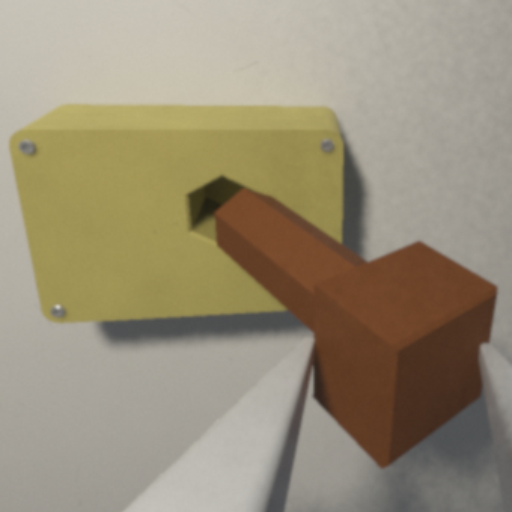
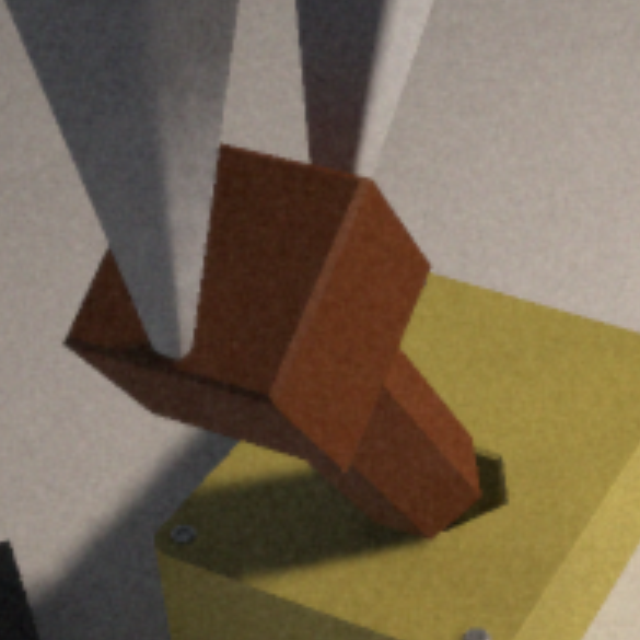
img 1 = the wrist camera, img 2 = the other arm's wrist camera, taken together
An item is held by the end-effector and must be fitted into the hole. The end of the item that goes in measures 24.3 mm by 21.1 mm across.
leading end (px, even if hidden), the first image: (244, 219)
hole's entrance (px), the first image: (224, 213)
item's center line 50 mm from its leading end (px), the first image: (332, 288)
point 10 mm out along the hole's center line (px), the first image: (220, 226)
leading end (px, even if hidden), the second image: (424, 480)
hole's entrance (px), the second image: (440, 481)
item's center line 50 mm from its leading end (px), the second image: (328, 379)
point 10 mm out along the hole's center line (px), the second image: (440, 441)
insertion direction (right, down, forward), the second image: [-0.04, 0.74, 0.67]
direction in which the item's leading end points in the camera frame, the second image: [0.24, 0.30, 0.92]
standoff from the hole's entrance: 0.0060 m
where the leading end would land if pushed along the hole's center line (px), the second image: (424, 503)
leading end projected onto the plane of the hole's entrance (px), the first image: (246, 212)
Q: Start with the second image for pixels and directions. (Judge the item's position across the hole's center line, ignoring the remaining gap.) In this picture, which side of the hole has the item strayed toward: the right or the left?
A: It has strayed toward the left.
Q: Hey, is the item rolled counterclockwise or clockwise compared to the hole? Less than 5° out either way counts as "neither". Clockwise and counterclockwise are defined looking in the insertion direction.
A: neither
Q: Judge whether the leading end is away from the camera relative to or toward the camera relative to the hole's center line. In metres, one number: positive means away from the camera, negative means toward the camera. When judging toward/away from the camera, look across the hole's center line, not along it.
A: -0.0065
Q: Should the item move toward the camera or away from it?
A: away
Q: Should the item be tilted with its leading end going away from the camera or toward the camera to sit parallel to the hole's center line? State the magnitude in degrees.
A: toward, 29°
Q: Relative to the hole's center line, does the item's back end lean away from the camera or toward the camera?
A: toward
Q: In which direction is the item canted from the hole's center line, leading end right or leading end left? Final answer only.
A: right
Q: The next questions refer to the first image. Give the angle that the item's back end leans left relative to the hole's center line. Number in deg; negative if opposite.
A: -33
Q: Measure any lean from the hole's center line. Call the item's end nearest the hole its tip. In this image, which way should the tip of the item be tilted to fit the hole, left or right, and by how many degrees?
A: Right, 33 degrees
